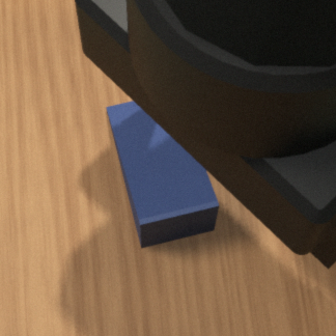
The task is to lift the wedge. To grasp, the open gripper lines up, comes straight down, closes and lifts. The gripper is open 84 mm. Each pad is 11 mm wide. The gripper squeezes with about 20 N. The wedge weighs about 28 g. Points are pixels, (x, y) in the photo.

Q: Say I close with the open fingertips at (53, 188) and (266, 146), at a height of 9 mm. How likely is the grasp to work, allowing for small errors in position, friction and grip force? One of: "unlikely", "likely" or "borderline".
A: likely
